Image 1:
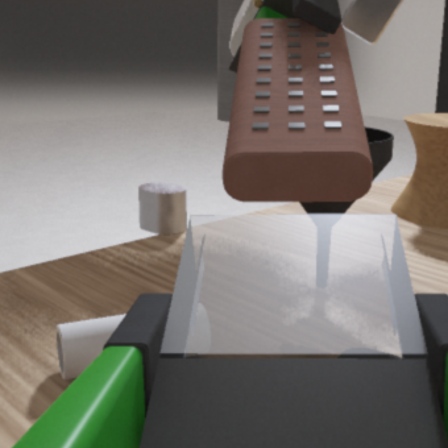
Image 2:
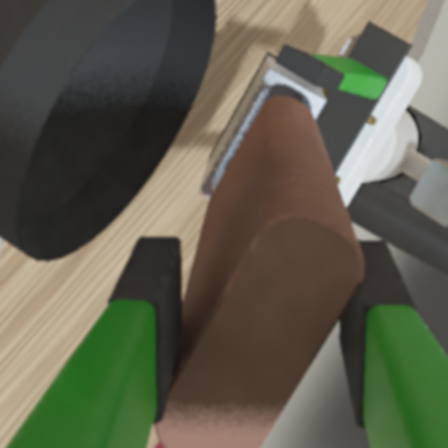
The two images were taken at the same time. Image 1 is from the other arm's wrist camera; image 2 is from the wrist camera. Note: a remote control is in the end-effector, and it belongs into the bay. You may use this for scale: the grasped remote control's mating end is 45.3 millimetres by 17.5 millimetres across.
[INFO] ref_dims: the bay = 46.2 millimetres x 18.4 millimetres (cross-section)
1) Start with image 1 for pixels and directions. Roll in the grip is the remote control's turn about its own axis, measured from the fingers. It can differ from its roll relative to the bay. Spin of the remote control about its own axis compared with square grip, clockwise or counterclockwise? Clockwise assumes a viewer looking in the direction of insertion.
Clockwise
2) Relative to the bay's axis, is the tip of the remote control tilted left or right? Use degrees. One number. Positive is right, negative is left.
+0.3
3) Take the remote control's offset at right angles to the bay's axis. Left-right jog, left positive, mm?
1.5 mm
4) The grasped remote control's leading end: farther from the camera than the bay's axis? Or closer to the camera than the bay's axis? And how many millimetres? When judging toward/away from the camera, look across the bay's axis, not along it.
Farther, 1.0 mm
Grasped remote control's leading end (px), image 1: (297, 178)
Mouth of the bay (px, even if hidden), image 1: (292, 250)
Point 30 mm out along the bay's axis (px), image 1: (292, 188)
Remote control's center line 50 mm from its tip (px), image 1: (295, 107)
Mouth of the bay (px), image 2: (261, 148)
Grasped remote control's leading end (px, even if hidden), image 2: (260, 166)
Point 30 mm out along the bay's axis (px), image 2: (261, 167)
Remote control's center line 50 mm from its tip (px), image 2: (259, 213)
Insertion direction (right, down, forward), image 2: [0.03, -0.18, 0.98]
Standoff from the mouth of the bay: 37.0 mm
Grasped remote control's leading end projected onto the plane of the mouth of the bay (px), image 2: (260, 142)
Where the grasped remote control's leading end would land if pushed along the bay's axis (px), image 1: (298, 253)
